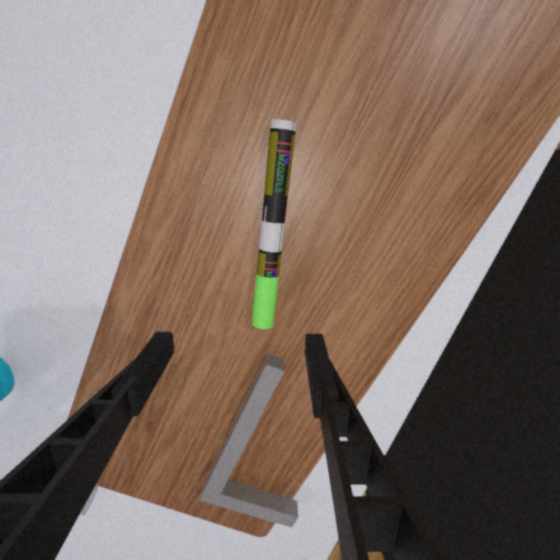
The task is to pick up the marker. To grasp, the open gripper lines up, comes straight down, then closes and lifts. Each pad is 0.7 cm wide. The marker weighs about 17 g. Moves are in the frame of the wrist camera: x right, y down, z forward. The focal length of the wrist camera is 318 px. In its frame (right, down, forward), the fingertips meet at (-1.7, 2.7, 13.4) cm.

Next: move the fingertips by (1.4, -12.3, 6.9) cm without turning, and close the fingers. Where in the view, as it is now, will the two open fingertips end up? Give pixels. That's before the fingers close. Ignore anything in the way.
(231, 127) and (318, 128)

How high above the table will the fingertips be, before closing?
0.3 cm

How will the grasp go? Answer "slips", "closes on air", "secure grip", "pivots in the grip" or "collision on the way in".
secure grip

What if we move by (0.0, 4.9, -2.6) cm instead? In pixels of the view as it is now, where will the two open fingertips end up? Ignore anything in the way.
(149, 500) and (310, 502)

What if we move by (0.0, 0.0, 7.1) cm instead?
(210, 320) and (296, 321)

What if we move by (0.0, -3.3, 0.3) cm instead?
(176, 265) and (304, 266)

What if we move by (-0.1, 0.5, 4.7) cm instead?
(199, 335) and (296, 336)

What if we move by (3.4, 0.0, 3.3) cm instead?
(260, 330) and (365, 331)

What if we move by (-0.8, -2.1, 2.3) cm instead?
(173, 290) and (284, 292)

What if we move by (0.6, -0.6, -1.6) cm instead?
(176, 335) and (325, 337)

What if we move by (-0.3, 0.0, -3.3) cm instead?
(128, 363) and (302, 365)
